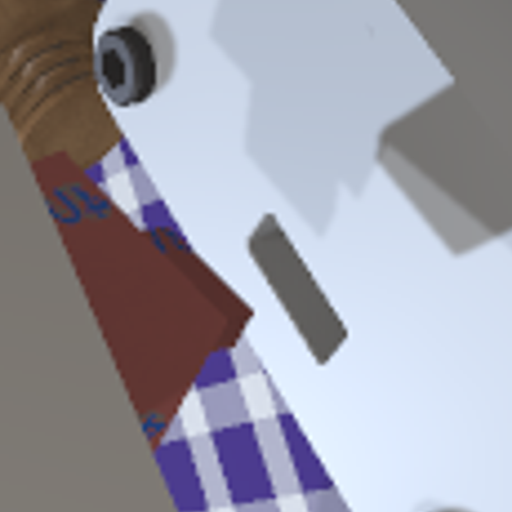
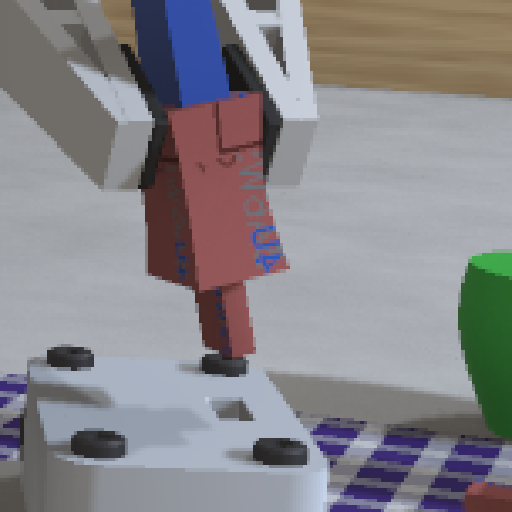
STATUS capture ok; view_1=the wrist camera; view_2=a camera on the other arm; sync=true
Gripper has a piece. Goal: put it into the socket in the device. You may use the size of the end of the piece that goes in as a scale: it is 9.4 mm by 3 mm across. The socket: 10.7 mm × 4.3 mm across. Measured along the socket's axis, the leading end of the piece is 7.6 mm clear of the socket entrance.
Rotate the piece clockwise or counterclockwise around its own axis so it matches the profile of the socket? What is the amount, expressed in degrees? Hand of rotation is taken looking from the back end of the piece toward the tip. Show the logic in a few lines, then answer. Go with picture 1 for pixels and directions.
Across its tip, its midline runs from (164, 244) to (245, 328)
Matched to the socket, that would run from (172, 233) to (237, 339)
So it's rolled about 14° counterclockwise
So: clockwise, 14°
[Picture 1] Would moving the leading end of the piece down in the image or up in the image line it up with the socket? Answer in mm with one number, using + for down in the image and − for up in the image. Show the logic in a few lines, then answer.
Tip at (204, 285), socket at (294, 287)
Gap along the axis ≈ 7.6 mm
Pushed straight in, it lands at (288, 262)
Its miss has a component of 26.2 px up in the image
Scale that way ≈ 14.29 px/mm
Offset = 26.2 / 14.29 = 1.8 mm
So: 1.8
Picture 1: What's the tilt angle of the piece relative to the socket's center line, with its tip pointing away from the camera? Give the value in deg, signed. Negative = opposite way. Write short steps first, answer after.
If it were straight, the piece would be seen about 55° from end-on
It's seen about 42° from end-on
Its back end leans 55 - 42 = 13° closer to the camera, so its tip points farther from the camera
So: 13
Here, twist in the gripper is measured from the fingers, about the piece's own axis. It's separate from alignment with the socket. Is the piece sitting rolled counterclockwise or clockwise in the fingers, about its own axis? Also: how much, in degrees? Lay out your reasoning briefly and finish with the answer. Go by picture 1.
Across its tip, its midline runs from (164, 244) to (245, 328)
Square in the fingers, that would run from (164, 245) to (245, 328)
So it's rolled about 0°
So: 0°
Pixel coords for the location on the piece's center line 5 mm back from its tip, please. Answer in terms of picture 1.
(154, 292)
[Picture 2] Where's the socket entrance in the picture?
(230, 408)
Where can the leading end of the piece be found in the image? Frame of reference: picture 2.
(229, 350)
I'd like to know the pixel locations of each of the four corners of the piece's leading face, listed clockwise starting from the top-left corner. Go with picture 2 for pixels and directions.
(205, 347), (226, 342), (254, 352), (233, 358)
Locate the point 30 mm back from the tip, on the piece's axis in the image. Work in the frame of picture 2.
(187, 103)
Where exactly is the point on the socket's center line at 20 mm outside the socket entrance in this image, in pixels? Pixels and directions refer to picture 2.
(243, 246)
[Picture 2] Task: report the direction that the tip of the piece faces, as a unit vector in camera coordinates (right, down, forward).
[0.18, 0.96, 0.20]
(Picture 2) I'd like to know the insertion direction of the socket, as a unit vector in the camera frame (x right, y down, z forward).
[-0.06, 0.98, 0.21]
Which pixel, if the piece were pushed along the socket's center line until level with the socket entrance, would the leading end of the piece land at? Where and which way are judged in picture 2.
(224, 411)
